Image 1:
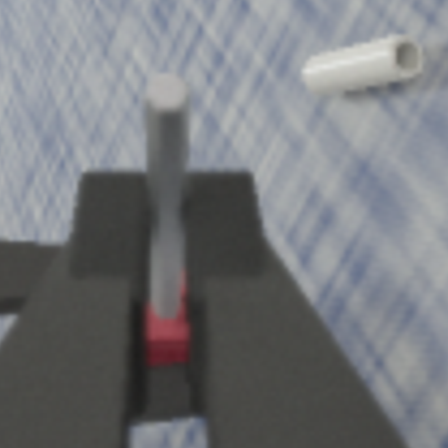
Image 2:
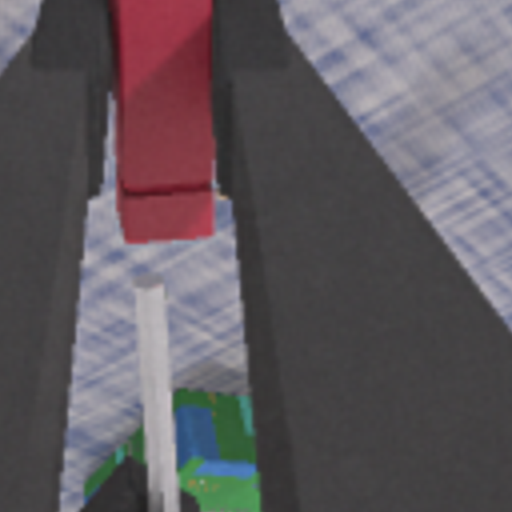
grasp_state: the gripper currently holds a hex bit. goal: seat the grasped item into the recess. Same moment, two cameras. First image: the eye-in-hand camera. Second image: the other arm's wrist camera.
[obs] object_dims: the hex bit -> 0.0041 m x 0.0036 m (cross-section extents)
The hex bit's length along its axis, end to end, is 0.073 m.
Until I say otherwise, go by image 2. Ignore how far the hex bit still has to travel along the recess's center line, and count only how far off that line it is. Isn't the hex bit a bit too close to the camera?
Yes

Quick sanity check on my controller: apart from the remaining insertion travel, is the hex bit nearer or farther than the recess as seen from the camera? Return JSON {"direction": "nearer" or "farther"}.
{"direction": "nearer"}

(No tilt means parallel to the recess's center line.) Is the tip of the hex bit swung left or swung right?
It's swung left.

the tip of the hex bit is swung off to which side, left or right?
left

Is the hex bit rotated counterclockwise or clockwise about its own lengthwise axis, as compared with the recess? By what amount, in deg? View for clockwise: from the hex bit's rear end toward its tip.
Unclear from this view: somewhere between 38° clockwise and 1° clockwise. I'd look again from closer, or from another side.

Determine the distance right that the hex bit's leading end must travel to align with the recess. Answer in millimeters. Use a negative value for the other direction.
2.0

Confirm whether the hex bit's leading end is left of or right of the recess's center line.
left
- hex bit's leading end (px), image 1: [166, 307]
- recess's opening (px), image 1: [171, 303]
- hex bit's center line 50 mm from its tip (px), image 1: [167, 185]
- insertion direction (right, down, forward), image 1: [0.00, 0.32, 0.95]
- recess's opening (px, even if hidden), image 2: [164, 223]
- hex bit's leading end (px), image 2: [149, 280]
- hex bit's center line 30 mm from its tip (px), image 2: [163, 492]
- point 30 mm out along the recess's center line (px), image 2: [168, 441]
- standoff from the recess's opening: 6.9 mm
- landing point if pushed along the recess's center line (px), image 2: [147, 227]
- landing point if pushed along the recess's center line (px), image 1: [166, 317]

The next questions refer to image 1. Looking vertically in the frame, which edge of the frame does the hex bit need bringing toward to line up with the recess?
The top edge
